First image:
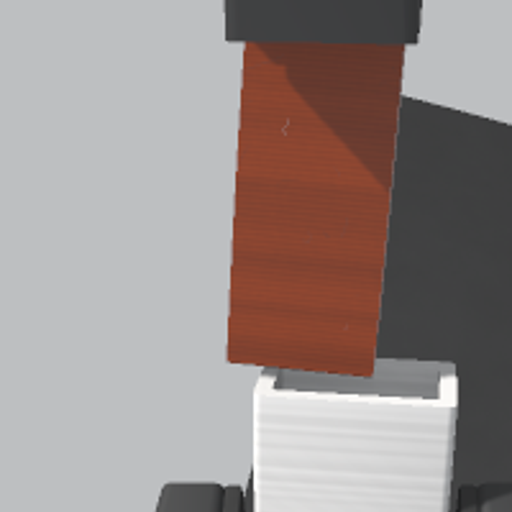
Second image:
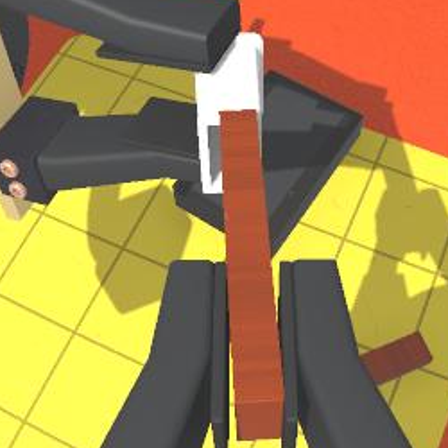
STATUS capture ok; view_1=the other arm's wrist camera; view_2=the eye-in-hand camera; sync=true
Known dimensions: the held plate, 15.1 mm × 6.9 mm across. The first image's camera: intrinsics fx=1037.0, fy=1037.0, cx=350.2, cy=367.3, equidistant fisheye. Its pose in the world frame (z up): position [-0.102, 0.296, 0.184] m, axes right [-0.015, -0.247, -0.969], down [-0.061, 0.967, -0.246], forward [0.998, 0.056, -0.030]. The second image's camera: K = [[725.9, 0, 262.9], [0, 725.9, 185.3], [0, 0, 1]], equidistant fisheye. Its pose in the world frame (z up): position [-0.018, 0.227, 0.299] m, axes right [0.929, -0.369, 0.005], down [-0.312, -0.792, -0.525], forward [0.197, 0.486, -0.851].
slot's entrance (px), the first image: (358, 378)
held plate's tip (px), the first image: (302, 359)
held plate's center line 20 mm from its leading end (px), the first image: (316, 172)
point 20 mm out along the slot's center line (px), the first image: (365, 189)
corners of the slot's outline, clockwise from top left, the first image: (283, 358), (439, 367), (440, 399), (271, 389)
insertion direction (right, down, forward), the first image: [-0.03, 0.93, 0.37]
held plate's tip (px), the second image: (238, 138)
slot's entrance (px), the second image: (230, 157)
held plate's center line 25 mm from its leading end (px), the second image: (245, 244)
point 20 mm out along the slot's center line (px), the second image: (232, 235)
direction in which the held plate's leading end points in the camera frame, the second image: [-0.07, -0.76, 0.65]
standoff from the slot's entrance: 1.1 mm
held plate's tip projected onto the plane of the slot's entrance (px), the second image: (238, 134)
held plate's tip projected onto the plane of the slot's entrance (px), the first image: (302, 369)
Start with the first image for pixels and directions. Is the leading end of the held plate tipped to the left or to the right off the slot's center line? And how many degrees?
left, 3 deg
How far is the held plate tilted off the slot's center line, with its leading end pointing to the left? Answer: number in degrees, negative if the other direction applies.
3
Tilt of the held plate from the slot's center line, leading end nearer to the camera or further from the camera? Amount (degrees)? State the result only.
nearer, 1 deg
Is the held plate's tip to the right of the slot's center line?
no
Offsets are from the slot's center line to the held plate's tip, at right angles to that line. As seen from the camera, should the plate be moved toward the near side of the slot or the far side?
near
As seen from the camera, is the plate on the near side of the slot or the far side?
far
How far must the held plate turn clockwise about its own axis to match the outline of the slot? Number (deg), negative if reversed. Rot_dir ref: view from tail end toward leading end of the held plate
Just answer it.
0
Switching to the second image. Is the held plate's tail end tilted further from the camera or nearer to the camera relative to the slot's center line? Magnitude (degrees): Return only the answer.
further, 3 deg
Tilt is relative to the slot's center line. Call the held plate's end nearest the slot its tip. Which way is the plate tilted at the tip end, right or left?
Left
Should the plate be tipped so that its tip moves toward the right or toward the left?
Its tip should move toward the right.
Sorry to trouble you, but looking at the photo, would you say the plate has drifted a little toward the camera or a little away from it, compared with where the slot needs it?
toward
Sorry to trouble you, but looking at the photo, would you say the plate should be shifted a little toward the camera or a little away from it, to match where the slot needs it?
away
